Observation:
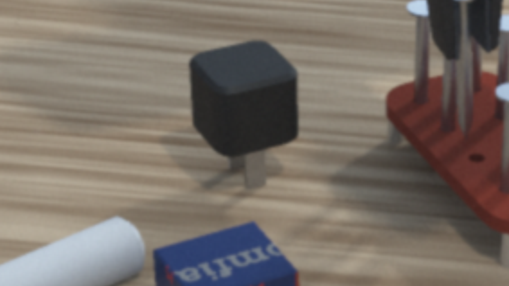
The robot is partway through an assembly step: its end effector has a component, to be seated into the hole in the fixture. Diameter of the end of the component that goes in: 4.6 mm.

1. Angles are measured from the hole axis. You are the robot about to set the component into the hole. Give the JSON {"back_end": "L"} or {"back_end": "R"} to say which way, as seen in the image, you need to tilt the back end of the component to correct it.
{"back_end": "R"}

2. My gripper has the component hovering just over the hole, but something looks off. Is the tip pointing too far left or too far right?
Too far right.

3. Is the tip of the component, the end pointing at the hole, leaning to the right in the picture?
Yes

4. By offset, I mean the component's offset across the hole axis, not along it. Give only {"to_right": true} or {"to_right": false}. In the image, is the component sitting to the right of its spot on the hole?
{"to_right": false}

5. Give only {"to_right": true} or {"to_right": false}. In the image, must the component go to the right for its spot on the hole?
{"to_right": true}
